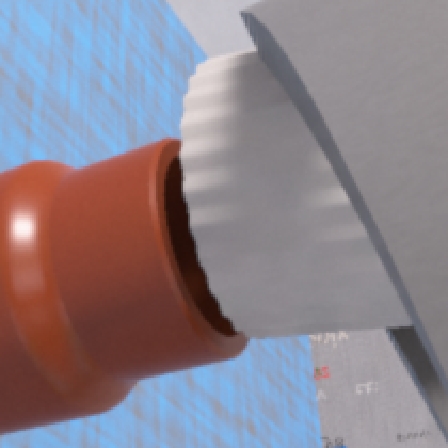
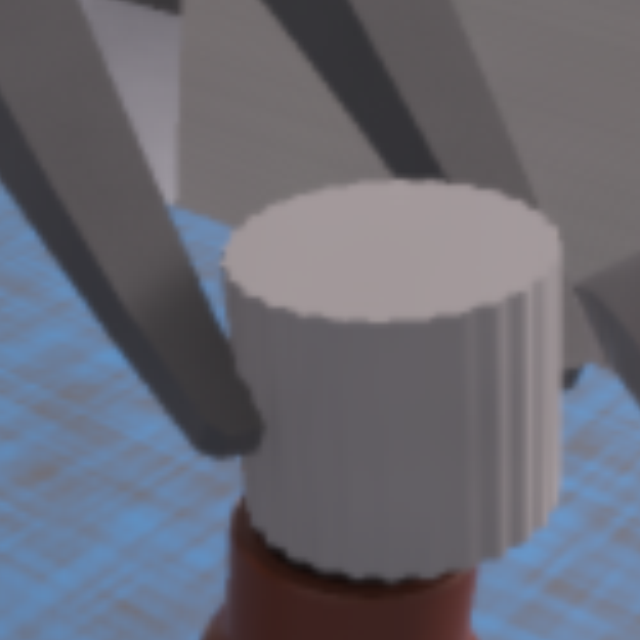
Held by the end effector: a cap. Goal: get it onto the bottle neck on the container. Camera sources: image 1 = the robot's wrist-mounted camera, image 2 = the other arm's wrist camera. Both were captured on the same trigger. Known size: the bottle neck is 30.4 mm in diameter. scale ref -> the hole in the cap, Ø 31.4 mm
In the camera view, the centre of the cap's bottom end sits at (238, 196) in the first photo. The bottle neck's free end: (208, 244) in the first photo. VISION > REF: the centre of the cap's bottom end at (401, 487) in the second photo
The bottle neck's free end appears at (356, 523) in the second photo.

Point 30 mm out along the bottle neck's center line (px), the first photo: (436, 178)
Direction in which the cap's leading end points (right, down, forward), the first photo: [-0.86, 0.18, 0.48]
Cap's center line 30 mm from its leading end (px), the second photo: (391, 255)
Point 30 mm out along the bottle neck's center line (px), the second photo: (379, 299)
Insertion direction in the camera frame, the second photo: [-0.05, 0.83, 0.55]
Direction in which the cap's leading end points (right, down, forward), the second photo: [0.08, 0.84, 0.54]
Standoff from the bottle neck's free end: 5.8 mm
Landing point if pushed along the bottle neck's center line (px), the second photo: (397, 528)
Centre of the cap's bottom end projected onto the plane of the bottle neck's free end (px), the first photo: (198, 208)
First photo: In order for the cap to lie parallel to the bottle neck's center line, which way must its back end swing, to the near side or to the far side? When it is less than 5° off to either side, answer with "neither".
neither
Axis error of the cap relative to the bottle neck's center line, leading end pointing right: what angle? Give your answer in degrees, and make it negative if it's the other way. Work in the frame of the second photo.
7.7
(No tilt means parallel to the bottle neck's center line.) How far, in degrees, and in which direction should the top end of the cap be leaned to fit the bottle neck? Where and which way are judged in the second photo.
7.7° to the right
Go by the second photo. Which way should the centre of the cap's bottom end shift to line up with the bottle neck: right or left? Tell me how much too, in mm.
Left, 4.8 mm
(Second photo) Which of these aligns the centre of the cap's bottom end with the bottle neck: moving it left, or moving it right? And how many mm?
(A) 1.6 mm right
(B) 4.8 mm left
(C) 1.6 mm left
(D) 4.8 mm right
B
